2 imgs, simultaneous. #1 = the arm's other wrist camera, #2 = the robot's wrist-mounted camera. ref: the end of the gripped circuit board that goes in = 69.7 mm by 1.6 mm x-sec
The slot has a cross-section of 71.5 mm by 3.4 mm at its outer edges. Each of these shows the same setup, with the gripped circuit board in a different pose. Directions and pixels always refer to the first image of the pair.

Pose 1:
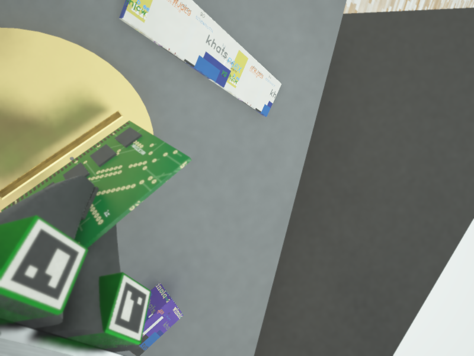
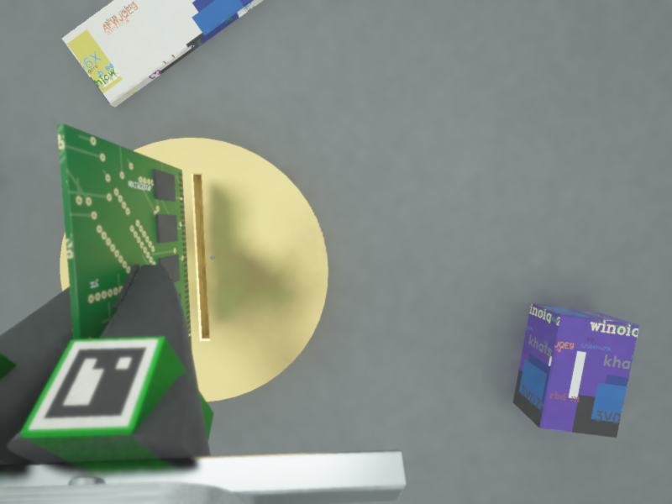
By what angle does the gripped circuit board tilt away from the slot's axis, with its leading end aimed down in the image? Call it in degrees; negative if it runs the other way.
0
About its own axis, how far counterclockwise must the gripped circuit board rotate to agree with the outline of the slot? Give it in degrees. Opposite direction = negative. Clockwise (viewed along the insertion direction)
0

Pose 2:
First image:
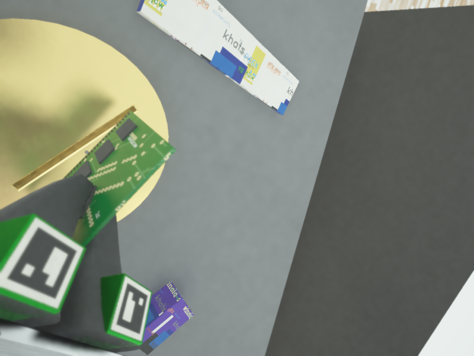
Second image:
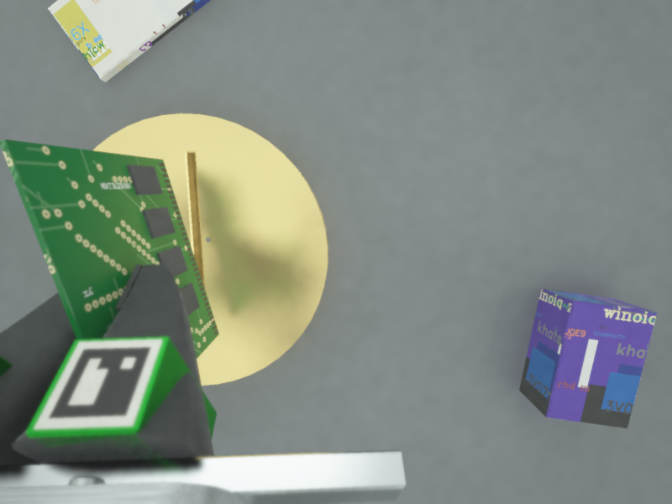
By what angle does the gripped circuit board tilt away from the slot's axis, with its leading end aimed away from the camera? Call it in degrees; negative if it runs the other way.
2
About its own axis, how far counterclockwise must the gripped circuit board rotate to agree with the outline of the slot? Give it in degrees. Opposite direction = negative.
-12

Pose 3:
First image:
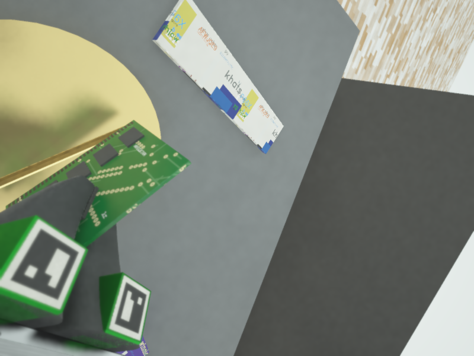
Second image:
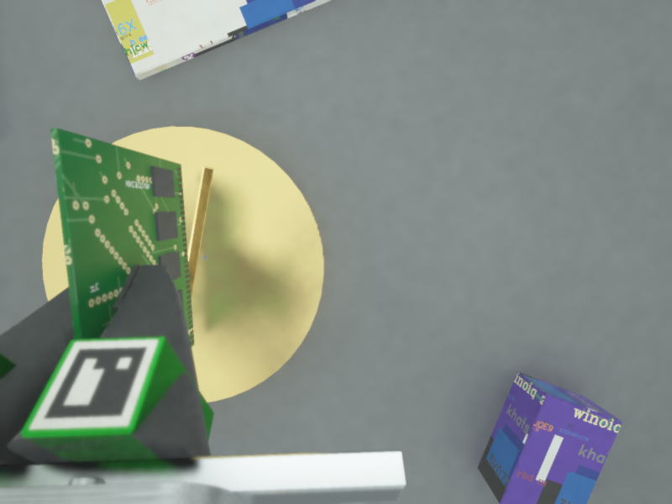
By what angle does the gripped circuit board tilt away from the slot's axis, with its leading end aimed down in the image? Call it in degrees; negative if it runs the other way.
-1
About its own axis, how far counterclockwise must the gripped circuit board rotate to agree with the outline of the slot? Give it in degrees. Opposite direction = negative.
-13

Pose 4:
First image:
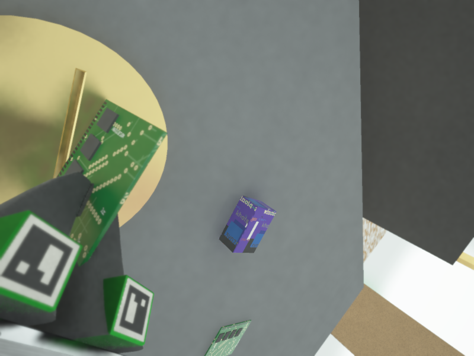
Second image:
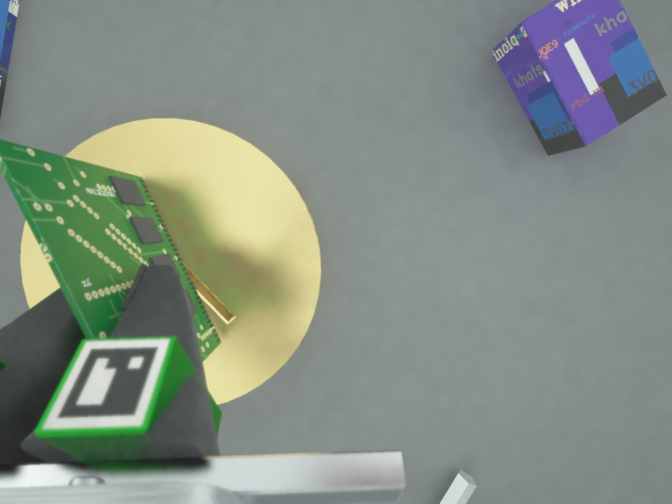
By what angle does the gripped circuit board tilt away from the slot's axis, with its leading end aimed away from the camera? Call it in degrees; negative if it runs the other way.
1
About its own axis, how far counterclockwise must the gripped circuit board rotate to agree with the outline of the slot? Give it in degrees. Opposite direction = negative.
18

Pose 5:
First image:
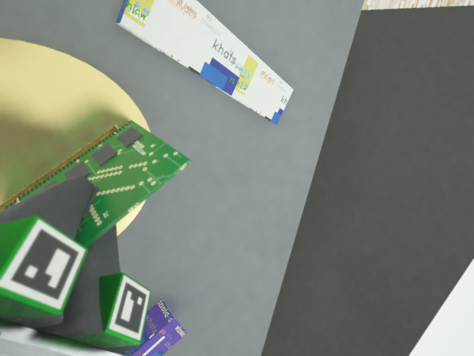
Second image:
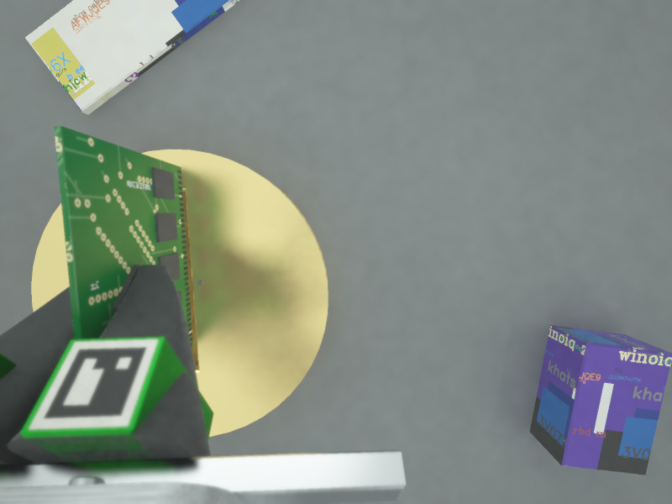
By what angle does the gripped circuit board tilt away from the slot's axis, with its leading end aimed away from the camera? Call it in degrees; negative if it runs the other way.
0
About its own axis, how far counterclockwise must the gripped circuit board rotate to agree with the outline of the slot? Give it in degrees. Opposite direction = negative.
1
